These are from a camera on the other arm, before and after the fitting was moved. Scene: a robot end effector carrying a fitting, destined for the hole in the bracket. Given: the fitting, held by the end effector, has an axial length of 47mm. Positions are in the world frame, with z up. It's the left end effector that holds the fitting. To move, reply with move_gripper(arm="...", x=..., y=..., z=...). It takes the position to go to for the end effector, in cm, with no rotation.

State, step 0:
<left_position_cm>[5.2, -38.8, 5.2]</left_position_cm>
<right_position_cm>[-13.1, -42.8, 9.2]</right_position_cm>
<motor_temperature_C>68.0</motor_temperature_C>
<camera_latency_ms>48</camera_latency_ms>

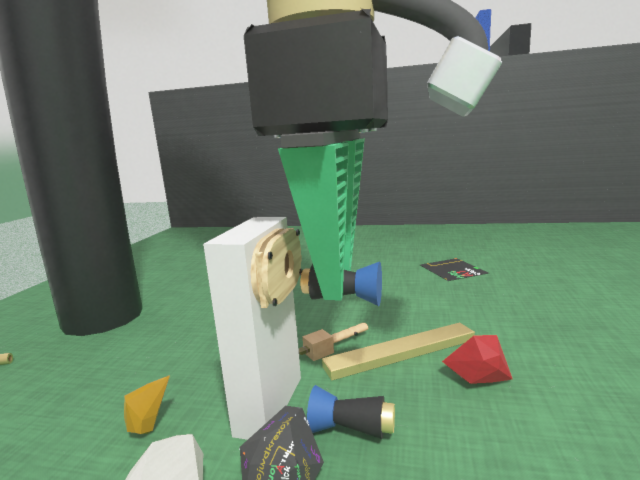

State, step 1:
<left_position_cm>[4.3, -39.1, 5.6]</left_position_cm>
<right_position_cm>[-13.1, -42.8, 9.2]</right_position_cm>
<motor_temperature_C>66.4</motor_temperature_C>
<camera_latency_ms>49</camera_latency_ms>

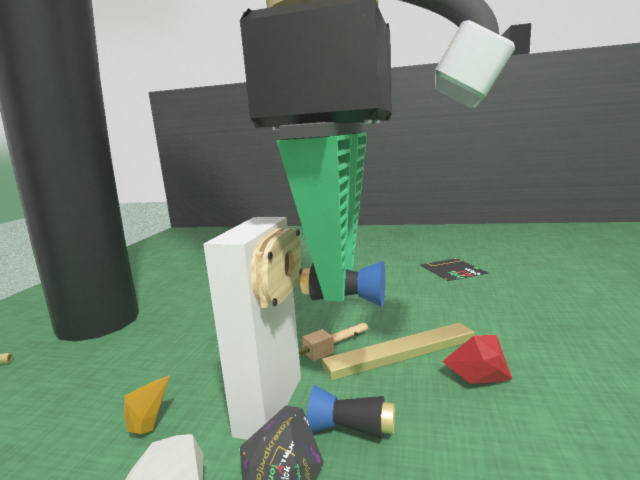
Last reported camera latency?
49 ms
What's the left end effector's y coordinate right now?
-39.1 cm
